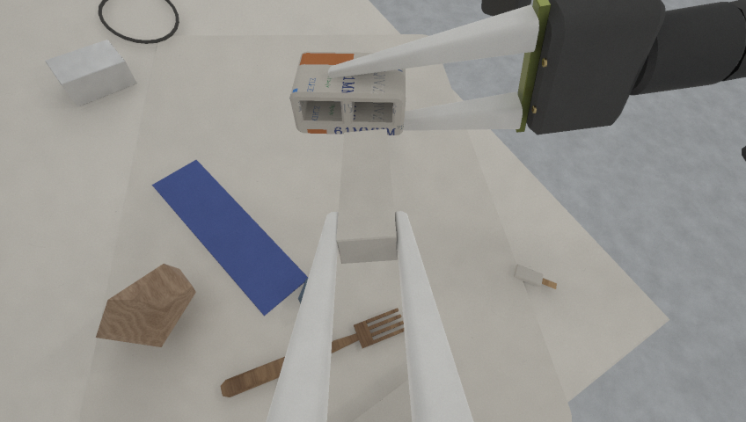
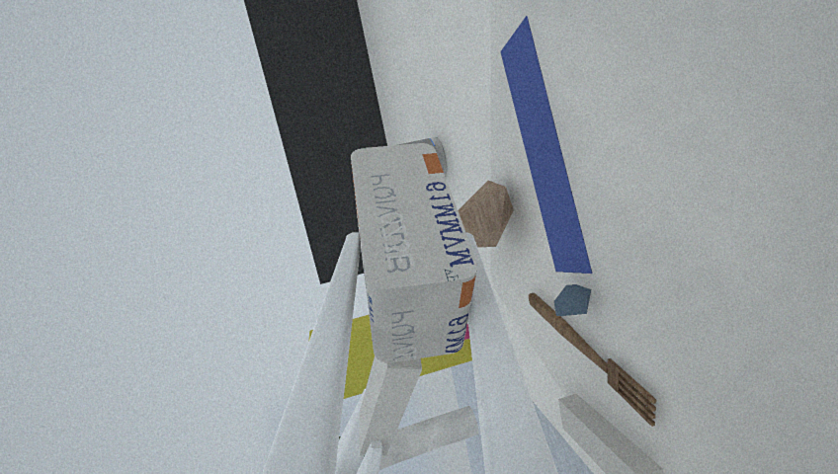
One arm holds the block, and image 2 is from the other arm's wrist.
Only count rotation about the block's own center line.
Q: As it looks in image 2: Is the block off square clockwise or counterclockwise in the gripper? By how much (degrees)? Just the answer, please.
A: 5 degrees clockwise
